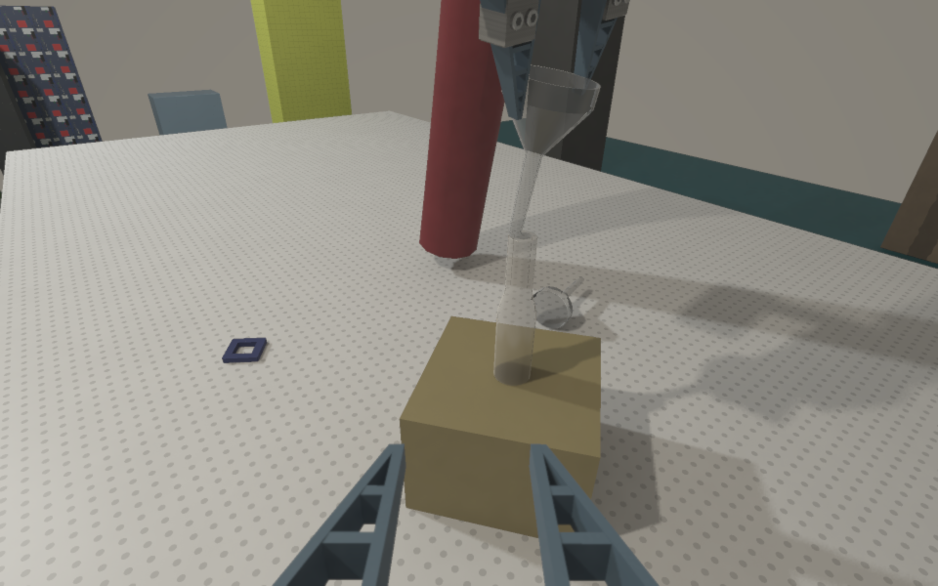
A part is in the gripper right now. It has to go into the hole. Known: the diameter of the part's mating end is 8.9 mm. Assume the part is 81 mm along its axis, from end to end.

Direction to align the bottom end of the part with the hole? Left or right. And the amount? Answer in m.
0.0047 m right
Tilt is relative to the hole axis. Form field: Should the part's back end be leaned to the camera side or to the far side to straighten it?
The back end should be leaned 3° to the far side.
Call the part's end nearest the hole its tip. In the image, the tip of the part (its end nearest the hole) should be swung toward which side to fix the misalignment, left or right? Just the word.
right
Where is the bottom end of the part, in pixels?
(514, 234)
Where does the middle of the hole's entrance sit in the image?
(523, 235)
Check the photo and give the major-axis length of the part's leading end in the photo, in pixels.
13
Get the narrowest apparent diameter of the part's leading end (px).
6
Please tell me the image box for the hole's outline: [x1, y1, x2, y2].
[513, 232, 532, 239]
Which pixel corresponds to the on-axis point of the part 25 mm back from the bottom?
(524, 191)
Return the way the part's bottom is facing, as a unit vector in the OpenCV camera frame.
[-0.16, 0.81, 0.56]
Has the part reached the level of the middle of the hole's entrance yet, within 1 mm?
yes
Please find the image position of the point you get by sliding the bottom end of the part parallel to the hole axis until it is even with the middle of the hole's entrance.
(514, 235)
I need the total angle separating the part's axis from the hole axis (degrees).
9
